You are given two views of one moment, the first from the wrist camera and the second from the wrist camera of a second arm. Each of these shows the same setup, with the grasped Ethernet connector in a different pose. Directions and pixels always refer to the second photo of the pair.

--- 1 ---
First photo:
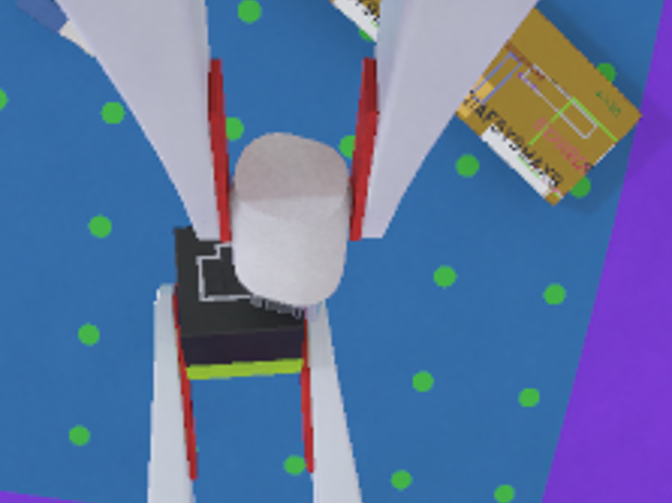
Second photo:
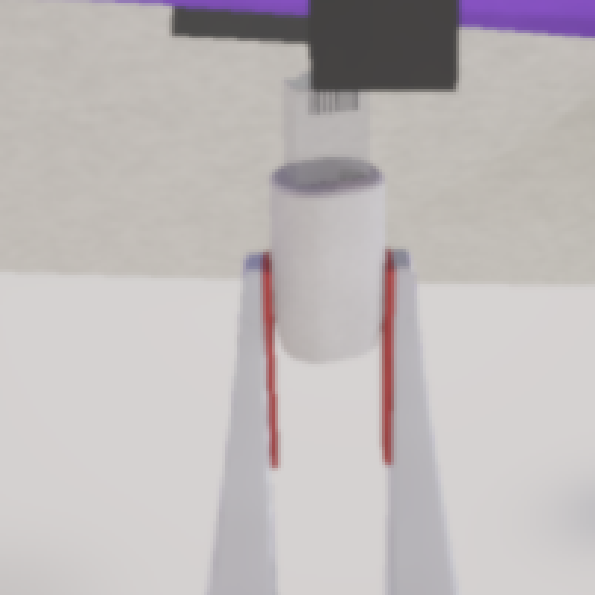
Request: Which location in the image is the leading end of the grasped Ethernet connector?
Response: (326, 80)

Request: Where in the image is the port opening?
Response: (382, 70)

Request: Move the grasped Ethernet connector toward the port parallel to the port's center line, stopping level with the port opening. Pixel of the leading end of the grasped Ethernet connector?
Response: (326, 79)

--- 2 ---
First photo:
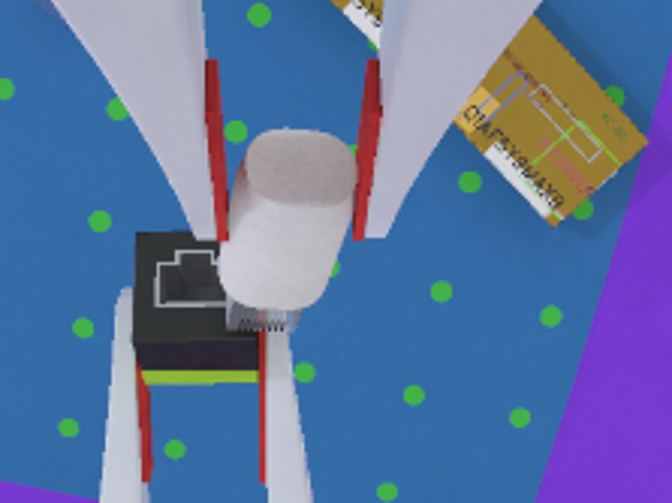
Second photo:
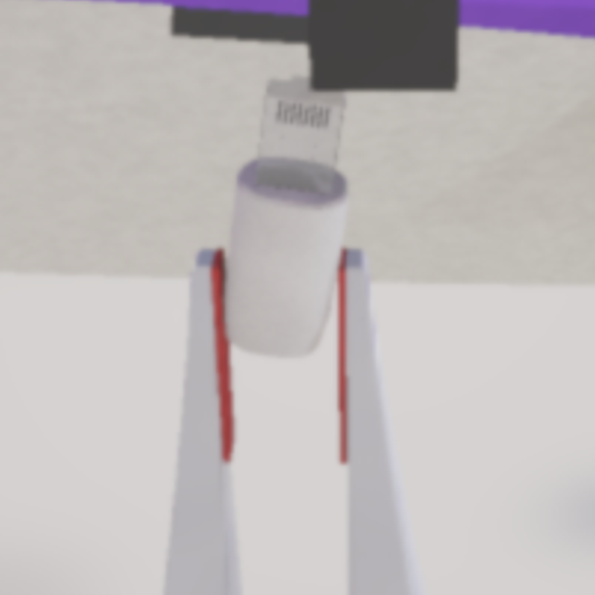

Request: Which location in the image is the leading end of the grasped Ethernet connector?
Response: (306, 91)

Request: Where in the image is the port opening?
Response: (382, 70)

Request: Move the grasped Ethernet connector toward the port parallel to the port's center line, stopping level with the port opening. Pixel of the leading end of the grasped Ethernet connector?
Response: (306, 83)

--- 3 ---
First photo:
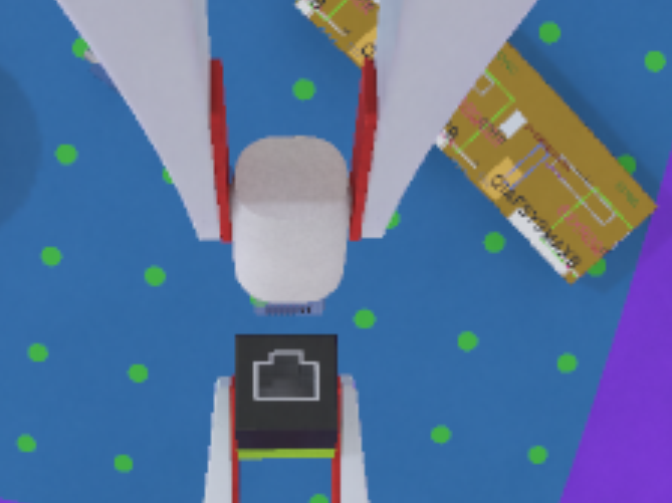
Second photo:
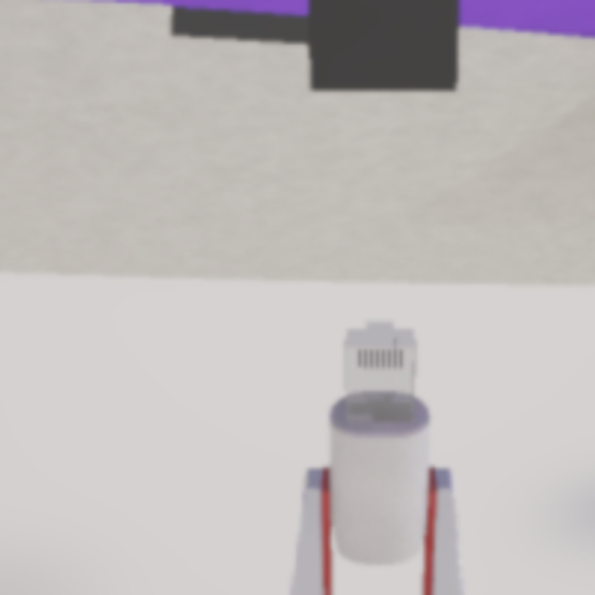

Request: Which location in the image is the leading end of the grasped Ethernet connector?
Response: (380, 336)

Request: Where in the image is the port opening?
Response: (382, 70)

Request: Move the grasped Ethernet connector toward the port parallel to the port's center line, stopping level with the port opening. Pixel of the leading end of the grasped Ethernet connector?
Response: (382, 70)

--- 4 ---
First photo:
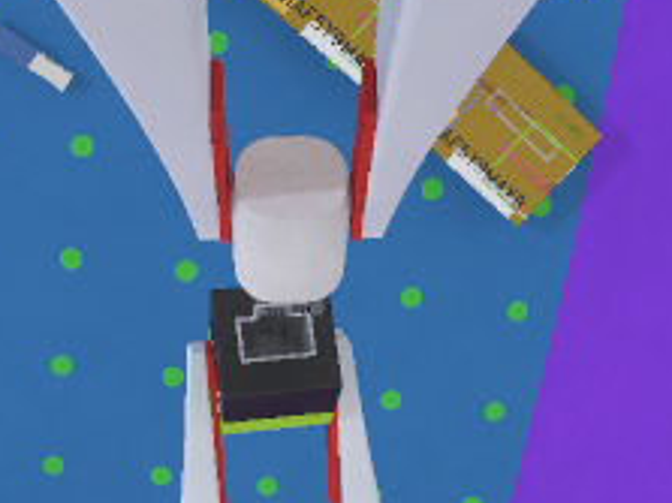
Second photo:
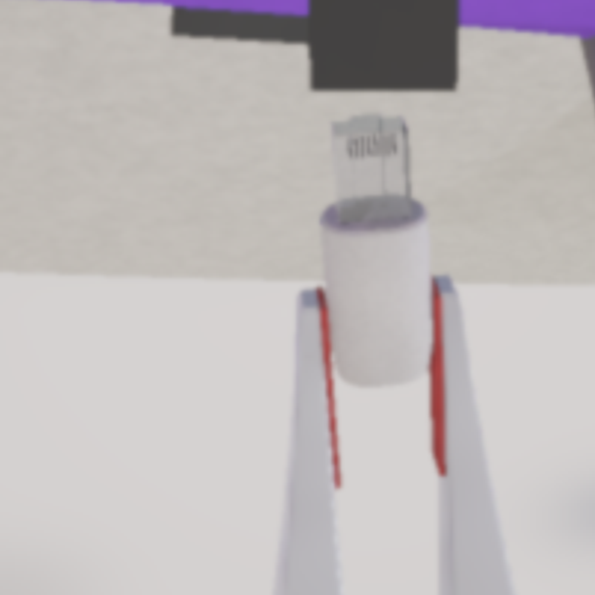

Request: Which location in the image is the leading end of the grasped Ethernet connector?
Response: (368, 125)

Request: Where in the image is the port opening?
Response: (382, 70)

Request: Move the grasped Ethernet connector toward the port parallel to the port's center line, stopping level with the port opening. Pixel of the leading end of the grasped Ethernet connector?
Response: (369, 63)
